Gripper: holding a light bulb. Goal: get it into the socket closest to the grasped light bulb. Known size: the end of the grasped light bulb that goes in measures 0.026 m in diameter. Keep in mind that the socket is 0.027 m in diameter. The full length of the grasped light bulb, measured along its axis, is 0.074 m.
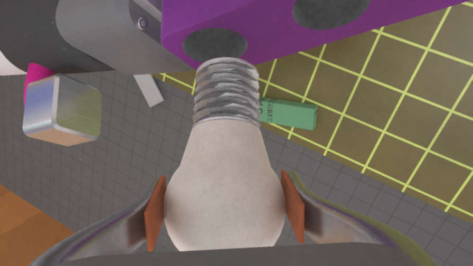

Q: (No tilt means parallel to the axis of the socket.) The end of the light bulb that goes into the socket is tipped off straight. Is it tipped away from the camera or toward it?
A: away
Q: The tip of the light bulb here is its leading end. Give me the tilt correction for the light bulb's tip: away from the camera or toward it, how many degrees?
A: Toward the camera, 3°
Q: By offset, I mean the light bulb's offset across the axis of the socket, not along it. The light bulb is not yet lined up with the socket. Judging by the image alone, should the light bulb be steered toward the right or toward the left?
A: Toward the left
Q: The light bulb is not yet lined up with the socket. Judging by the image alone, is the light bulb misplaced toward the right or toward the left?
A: Toward the right
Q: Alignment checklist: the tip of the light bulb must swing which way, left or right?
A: left
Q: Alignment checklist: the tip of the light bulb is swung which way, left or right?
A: right
